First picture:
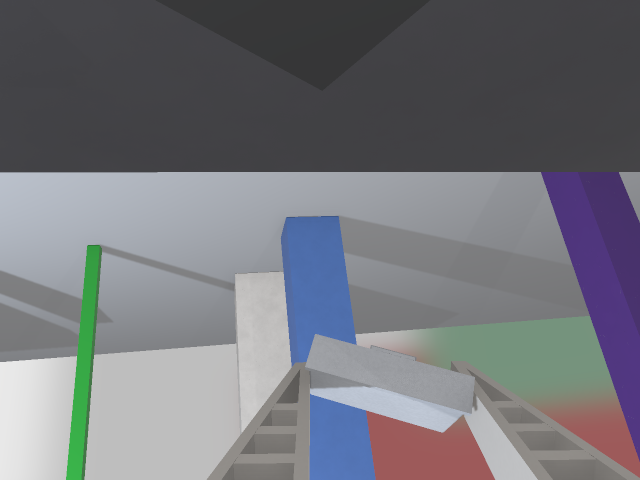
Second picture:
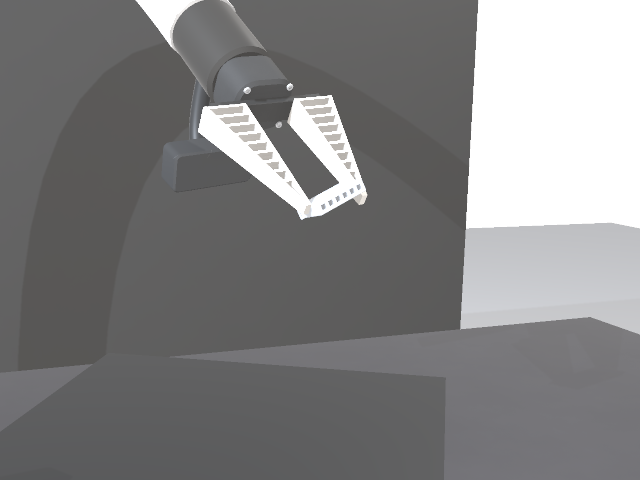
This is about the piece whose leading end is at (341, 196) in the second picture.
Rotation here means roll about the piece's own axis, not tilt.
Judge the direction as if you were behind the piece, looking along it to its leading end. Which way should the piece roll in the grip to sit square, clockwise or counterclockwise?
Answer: Counterclockwise
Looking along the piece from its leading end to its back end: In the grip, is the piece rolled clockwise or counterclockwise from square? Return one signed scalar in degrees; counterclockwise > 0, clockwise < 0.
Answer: +16
